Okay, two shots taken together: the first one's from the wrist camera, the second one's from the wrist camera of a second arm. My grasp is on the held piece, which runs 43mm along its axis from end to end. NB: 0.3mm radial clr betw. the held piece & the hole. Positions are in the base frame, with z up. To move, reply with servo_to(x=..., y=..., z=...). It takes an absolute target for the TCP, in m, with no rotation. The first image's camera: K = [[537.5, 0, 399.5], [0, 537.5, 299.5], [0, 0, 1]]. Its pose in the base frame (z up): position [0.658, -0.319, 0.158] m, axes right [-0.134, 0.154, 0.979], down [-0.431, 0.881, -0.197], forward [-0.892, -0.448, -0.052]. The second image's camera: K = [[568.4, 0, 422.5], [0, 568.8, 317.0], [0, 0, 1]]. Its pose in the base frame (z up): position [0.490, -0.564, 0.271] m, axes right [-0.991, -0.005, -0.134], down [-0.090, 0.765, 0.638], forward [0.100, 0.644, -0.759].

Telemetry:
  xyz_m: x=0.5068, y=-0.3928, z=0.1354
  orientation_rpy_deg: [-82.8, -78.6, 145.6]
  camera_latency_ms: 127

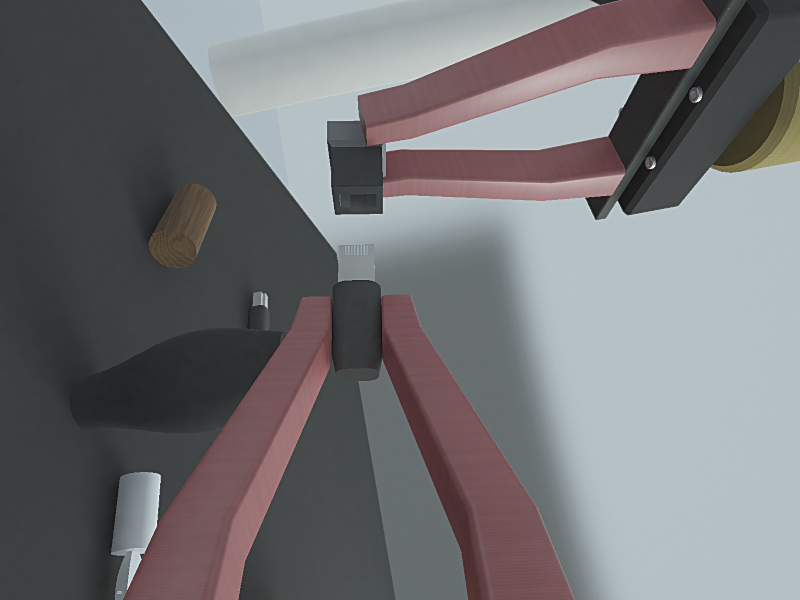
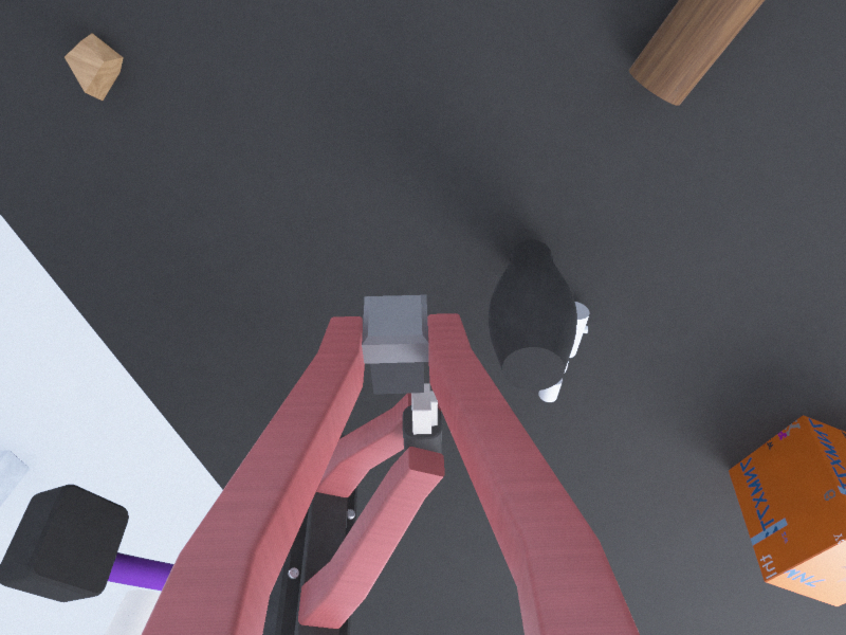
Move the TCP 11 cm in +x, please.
servo_to(x=0.6168, y=-0.3928, z=0.1354)
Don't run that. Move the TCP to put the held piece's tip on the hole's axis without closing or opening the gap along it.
servo_to(x=0.5138, y=-0.3926, z=0.1374)
